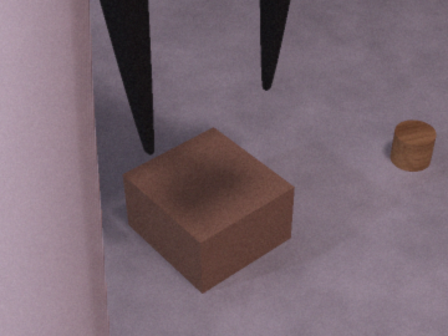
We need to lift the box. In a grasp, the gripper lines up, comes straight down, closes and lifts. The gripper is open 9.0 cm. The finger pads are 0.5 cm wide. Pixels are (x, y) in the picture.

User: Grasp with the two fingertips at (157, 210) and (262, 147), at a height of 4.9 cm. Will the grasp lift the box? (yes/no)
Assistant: no
